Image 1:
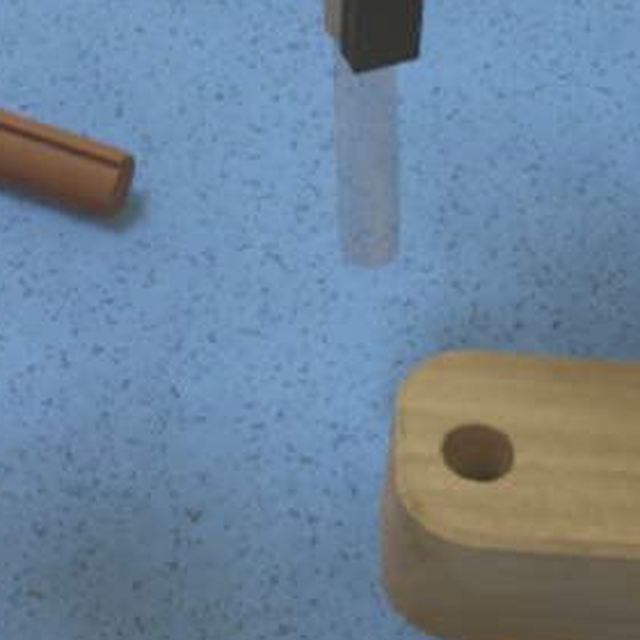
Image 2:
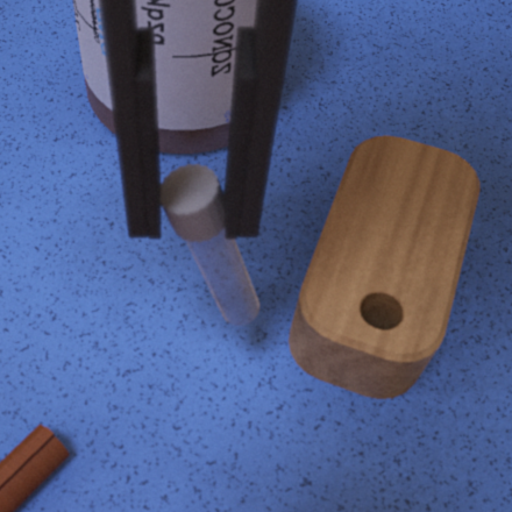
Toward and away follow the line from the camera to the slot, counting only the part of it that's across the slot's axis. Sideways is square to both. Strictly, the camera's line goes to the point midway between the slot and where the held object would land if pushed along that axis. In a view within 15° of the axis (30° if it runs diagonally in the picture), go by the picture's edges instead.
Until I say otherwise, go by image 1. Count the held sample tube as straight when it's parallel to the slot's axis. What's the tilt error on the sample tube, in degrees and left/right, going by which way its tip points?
8° right
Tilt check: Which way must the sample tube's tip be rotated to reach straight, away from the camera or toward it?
The tip must be rotated 13° away from the camera.
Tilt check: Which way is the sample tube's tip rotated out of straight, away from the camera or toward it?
The tip is rotated 13° toward the camera.
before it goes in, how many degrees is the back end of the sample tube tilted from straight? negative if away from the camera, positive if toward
-13°
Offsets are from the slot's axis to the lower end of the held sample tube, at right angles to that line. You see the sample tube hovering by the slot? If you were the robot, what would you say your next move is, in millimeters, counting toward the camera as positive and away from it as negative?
+27.0 mm
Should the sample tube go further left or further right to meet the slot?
right
